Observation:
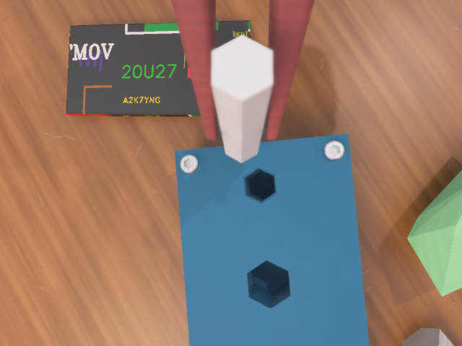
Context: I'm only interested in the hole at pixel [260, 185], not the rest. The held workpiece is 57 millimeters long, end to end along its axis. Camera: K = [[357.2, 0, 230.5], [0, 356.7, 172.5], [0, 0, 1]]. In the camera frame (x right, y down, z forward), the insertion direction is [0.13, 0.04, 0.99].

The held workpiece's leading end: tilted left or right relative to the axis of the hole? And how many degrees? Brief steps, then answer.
Leading end at (241, 145)
50 mm back along its center line: (242, 83)
If it were straight, that would be at (214, 115)
The difference has a component of 27.0 px right
At about 5.29 px/mm, that's 27.0 / 5.29 = 5.1 mm
Its back end leans asin(5.1 / 50) = 6° that way, so its leading end points left
Final answer: Left, 6°

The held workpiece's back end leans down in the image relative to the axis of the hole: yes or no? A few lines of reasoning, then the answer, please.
Leading end at (241, 145)
50 mm back along its center line: (242, 83)
If it were straight, that would be at (214, 115)
The difference has a component of 31.7 px up in the image
At about 5.29 px/mm, that's 31.7 / 5.29 = 6.0 mm
Its back end leans asin(6.0 / 50) = 7° that way, so its leading end points down in the image
Final answer: No

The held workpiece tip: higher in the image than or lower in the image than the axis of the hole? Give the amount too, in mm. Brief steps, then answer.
Leading end at (241, 145), hole at (260, 185)
Gap along the axis ≈ 13.8 mm
Pushed straight in, it lands at (245, 149)
Its miss has a component of 35.7 px up in the image
Scale that way ≈ 2.75 px/mm
Offset = 35.7 / 2.75 = 13.0 mm
Final answer: Higher, 13.0 mm

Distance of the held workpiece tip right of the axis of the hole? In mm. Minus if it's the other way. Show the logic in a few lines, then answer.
Leading end at (241, 145), hole at (260, 185)
Gap along the axis ≈ 13.8 mm
Pushed straight in, it lands at (245, 149)
Its miss has a component of 14.5 px left
Scale that way ≈ 2.76 px/mm
Offset = 14.5 / 2.76 = 5.3 mm
Final answer: -5.3

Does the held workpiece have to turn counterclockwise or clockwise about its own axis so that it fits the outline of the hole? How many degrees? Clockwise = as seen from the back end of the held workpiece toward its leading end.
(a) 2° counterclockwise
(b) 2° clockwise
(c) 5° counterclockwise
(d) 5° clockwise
c

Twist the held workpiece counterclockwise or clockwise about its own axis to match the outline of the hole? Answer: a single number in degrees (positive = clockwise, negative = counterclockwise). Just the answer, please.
-5

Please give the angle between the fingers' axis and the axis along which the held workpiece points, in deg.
53°
